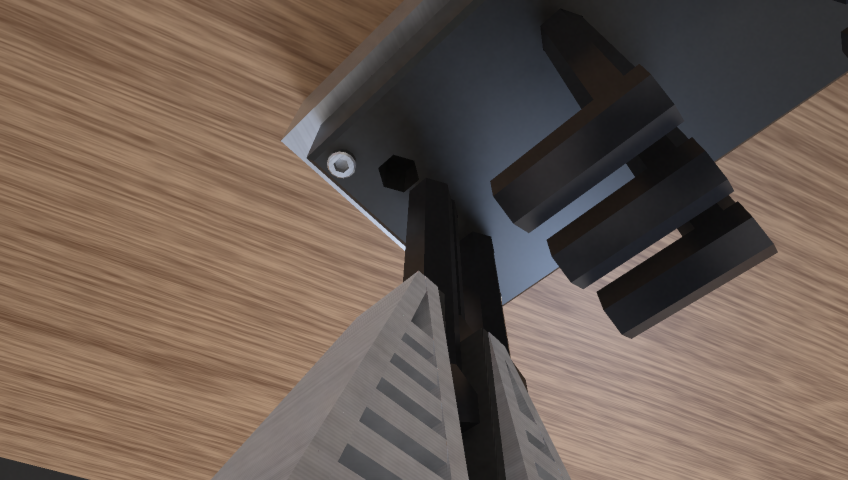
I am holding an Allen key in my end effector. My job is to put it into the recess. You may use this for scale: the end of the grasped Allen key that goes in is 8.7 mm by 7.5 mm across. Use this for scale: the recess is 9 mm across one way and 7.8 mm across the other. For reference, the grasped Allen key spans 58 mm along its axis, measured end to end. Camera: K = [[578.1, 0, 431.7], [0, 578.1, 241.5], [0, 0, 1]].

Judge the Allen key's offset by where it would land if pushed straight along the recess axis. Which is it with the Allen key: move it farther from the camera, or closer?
Move it farther from the camera, 0.6 mm.

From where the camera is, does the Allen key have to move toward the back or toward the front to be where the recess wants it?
back

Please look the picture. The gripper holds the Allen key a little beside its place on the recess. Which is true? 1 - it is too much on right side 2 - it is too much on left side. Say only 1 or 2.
1

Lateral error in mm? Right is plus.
6.8 mm

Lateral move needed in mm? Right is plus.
-6.8 mm
